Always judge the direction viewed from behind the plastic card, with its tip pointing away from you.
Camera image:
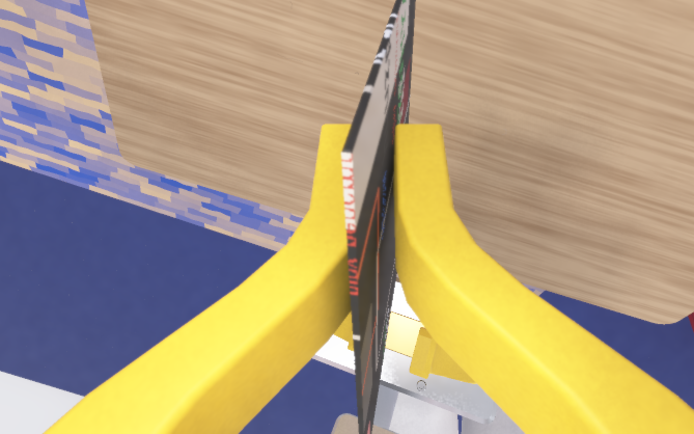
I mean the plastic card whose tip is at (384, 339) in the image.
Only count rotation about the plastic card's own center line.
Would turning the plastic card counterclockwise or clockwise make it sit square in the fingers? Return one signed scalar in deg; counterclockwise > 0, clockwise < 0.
9.5
